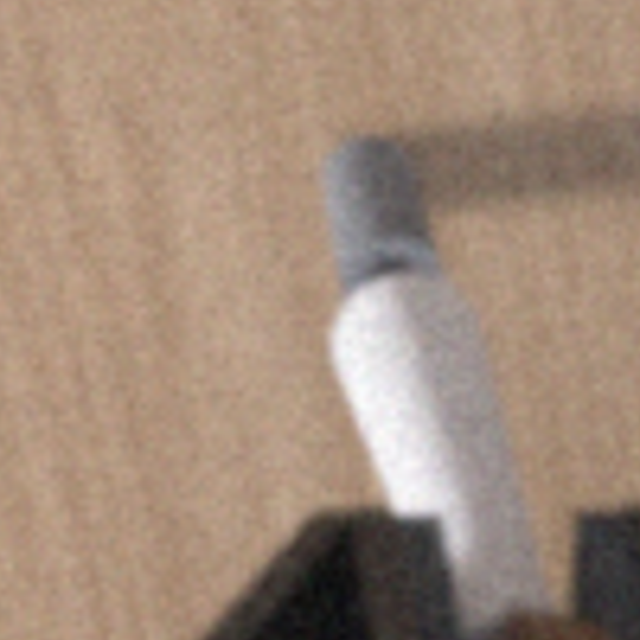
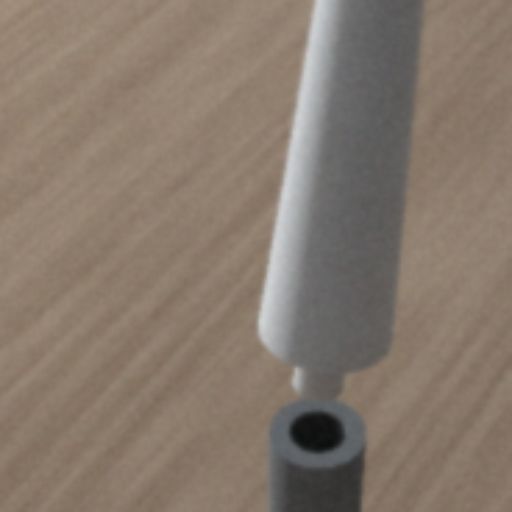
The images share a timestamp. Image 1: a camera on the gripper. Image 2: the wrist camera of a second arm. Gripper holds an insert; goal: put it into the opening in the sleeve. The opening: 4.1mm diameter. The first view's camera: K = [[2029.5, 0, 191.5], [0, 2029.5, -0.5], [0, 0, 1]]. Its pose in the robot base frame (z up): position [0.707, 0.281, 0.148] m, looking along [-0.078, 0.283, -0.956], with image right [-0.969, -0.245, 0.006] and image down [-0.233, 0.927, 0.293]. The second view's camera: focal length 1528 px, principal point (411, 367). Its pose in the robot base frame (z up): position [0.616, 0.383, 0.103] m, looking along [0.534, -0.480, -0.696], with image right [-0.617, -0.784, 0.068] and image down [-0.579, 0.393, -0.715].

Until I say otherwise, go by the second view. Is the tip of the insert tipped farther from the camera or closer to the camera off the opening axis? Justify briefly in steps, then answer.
If it were straight, the insert would be seen about 45° from end-on
It's seen about 50° from end-on
Its back end leans 50 - 45 = 5° farther from the camera, so its tip points closer to the camera
Answer: closer

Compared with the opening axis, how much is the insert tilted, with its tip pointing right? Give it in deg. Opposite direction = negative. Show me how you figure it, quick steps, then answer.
Tip at (318, 386)
20 mm back along its center line: (351, 147)
If it were straight, that would be at (326, 162)
The difference has a component of 24.2 px right
At about 15.81 px/mm, that's 24.2 / 15.81 = 1.5 mm
Its back end leans asin(1.5 / 20) = 4° that way, so its tip points left
Answer: -4
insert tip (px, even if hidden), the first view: (400, 316)
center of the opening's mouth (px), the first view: (394, 286)
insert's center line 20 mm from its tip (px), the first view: (438, 432)
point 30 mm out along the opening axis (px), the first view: (450, 521)
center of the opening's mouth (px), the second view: (317, 431)
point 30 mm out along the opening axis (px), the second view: (330, 91)
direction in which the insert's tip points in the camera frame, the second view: [-0.14, 0.77, 0.62]
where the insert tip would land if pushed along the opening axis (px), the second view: (316, 431)
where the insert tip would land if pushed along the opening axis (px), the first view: (393, 286)
